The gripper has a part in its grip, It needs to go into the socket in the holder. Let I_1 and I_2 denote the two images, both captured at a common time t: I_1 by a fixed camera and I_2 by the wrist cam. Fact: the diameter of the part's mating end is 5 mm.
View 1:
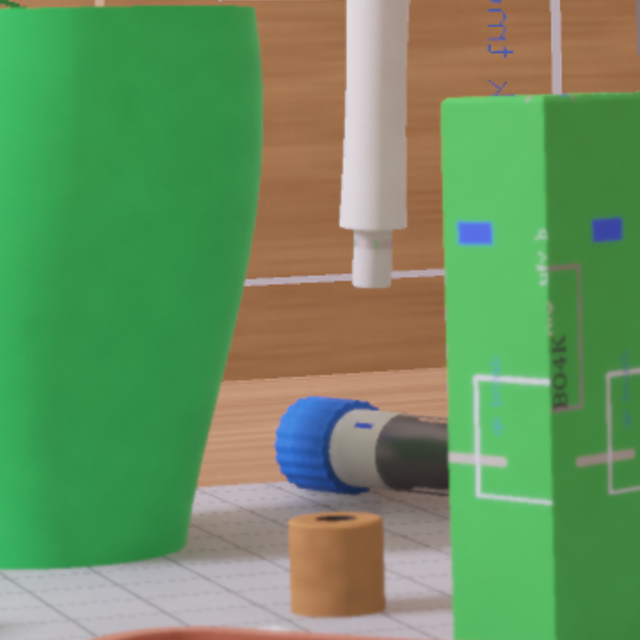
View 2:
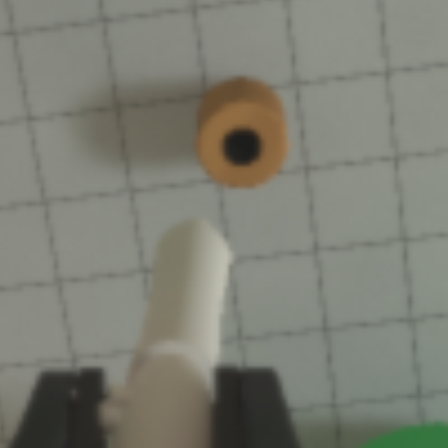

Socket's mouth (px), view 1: [335, 518]
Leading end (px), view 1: [372, 285]
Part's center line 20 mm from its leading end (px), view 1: [375, 131]
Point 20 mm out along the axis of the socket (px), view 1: [331, 364]
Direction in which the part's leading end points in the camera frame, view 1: [-0.02, 0.99, 0.13]
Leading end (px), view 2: [195, 237]
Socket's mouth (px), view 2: [241, 146]
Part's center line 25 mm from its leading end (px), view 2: [183, 309]
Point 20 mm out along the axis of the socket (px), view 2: [243, 199]
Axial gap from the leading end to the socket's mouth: 29.8 mm
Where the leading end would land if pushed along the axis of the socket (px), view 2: [198, 155]
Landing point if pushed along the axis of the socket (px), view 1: [377, 514]
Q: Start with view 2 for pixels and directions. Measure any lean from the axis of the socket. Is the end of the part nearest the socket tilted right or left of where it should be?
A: right
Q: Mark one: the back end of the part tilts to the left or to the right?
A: left
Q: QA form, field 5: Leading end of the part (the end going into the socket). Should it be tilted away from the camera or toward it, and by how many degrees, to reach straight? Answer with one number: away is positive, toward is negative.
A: -4°
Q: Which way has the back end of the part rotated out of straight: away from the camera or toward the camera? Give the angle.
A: Toward the camera, 4°
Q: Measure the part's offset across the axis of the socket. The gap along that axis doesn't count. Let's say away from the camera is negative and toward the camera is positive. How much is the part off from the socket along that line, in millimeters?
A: -1.2 mm
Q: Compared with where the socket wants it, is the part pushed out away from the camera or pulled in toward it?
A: Pushed out
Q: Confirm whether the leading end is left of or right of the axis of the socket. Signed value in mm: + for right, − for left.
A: -5.8
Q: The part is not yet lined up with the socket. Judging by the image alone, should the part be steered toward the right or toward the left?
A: Toward the right
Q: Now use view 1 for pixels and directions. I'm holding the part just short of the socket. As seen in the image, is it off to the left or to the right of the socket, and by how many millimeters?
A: To the right, 5.5 mm
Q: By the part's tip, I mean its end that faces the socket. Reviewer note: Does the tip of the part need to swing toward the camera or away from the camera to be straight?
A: The tip needs to swing 4° toward the camera.
